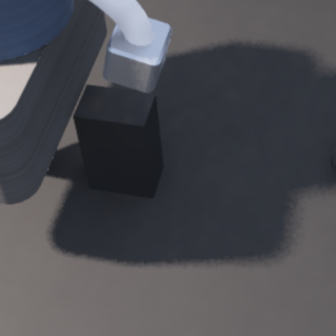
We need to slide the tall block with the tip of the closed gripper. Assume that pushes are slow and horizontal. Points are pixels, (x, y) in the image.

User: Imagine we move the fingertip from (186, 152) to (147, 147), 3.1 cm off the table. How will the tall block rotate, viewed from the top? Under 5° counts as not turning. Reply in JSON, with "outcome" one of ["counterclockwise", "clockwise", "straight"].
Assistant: {"outcome": "straight"}
